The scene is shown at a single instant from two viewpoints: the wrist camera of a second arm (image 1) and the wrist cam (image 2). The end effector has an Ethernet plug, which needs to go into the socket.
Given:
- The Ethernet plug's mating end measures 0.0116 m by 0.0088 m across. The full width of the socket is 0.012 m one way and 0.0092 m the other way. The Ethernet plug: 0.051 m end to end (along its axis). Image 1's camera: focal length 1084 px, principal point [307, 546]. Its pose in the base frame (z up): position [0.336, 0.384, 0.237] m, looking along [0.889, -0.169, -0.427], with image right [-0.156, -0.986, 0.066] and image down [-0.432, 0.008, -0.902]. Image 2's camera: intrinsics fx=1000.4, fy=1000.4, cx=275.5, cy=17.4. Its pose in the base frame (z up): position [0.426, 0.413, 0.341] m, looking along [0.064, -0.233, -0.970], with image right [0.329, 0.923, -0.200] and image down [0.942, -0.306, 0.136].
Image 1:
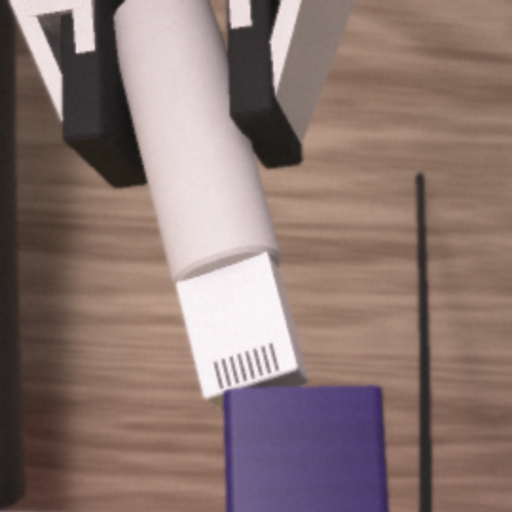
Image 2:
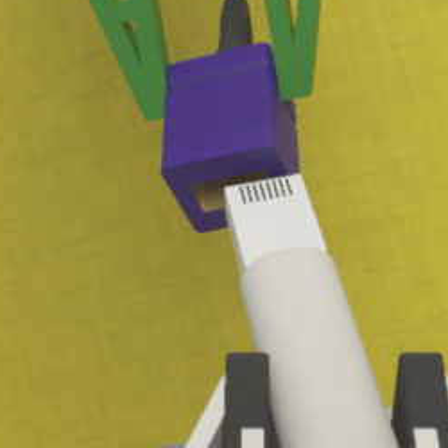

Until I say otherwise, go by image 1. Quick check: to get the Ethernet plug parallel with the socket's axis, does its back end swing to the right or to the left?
Right
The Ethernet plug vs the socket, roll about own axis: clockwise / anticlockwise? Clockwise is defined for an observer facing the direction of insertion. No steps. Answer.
Clockwise
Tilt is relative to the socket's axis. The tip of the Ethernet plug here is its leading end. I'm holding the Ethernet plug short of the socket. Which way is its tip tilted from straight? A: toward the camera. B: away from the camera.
B
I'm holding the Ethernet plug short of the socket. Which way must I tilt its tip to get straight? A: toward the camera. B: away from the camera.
A
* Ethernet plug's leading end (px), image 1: [258, 391]
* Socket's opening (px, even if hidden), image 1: [299, 411]
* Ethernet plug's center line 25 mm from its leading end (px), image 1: [209, 201]
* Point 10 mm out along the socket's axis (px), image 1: [296, 333]
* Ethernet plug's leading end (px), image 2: [262, 194]
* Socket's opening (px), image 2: [233, 191]
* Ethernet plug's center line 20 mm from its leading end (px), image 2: [295, 302]
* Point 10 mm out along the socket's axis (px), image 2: [233, 245]
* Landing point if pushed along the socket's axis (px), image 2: [262, 182]
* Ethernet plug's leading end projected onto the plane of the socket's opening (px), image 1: [258, 410]
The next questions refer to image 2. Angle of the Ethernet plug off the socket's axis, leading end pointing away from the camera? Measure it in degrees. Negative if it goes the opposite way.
5
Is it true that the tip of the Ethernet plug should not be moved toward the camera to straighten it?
No
